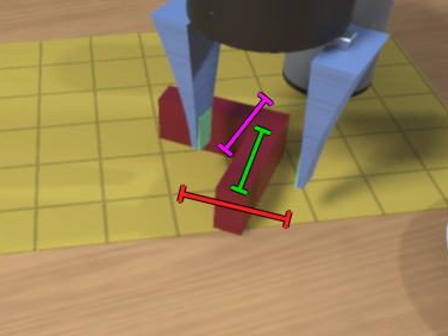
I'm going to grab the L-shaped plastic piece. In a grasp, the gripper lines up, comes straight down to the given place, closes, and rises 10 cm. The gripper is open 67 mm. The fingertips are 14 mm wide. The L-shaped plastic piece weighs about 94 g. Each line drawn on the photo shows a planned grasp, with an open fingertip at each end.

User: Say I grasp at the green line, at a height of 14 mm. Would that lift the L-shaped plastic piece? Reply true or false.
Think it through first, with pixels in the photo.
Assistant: Open fingertips: (239, 190) and (262, 130)
Way in: a finger hits the L-shaped plastic piece at (251, 169).
Answer: false
